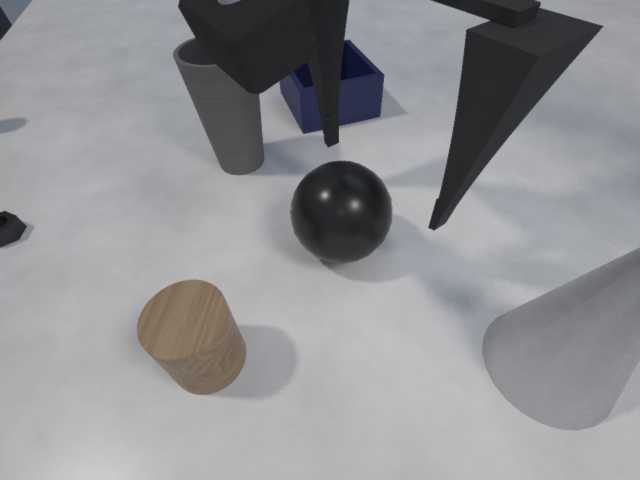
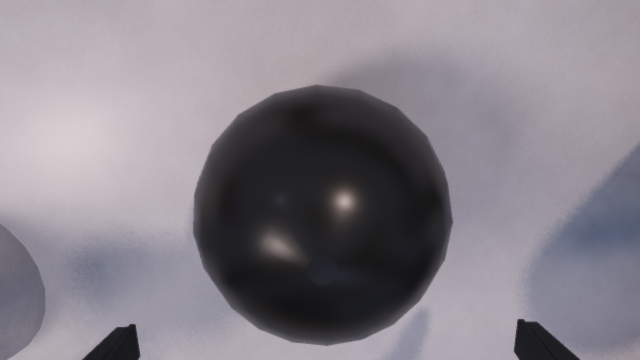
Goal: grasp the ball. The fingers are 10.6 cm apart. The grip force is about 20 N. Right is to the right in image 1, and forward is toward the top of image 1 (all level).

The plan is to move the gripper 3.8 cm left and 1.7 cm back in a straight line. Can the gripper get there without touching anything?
Yes.
